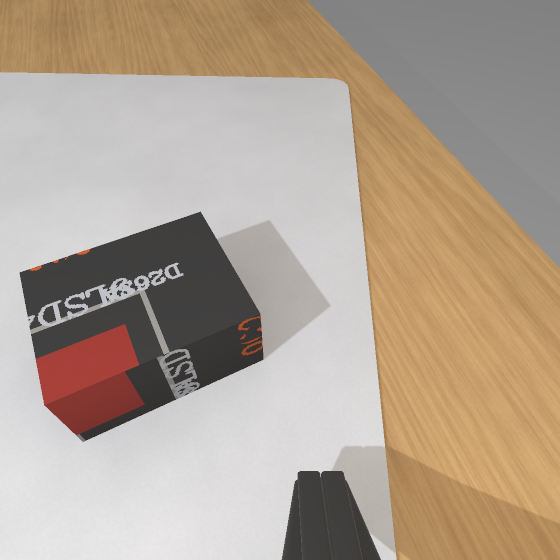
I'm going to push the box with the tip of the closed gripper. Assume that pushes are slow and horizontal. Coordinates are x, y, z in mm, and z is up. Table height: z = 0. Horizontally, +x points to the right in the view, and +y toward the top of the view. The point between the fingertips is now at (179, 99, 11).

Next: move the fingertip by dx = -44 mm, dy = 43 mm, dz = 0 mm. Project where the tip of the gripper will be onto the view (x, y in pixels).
(176, 347)

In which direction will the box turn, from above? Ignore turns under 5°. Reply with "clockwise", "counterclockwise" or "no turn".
no turn

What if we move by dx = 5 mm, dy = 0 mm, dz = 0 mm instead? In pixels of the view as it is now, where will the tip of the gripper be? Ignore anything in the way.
(340, 491)
